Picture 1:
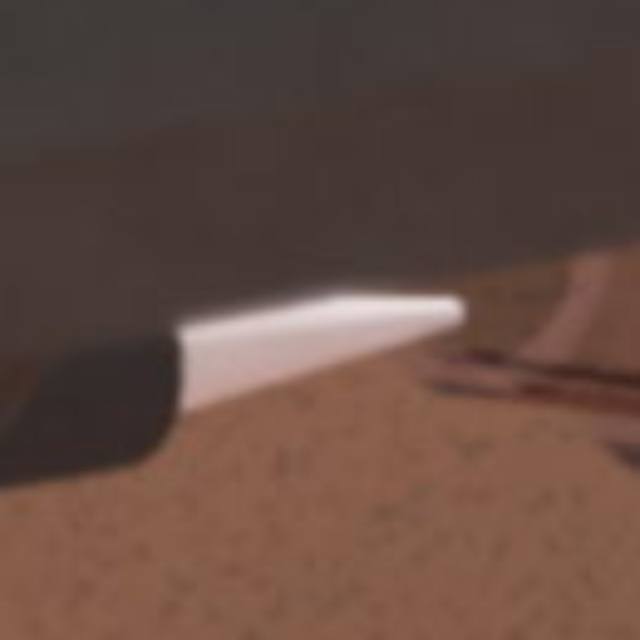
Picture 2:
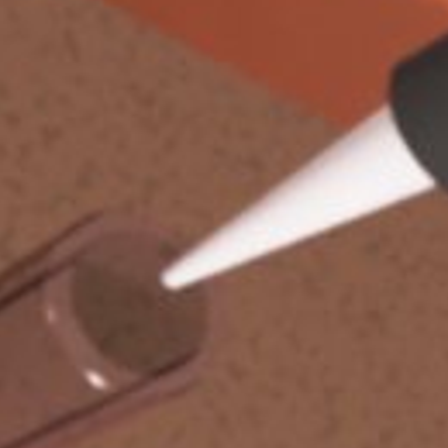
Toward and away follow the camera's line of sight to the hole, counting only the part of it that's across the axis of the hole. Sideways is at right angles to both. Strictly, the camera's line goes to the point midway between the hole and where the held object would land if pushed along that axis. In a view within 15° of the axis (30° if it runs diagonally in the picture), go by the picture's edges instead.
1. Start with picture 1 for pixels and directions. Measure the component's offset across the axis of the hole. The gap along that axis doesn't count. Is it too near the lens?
No

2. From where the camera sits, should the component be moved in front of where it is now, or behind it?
in front

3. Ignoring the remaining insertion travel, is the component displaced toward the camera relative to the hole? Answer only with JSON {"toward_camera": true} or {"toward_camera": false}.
{"toward_camera": false}

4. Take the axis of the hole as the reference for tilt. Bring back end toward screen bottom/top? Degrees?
Toward screen top, 12°

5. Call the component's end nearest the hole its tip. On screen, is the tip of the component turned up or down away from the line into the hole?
up

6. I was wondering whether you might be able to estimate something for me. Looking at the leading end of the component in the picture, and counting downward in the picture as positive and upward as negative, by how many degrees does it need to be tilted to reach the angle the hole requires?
+12°

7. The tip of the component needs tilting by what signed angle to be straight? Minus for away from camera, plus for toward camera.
-6°

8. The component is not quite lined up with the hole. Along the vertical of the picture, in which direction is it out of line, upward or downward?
Downward

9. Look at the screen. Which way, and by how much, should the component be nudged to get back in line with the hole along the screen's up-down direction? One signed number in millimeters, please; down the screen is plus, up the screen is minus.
-5 mm

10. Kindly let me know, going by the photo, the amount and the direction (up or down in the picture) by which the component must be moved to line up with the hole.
Up, 5 mm
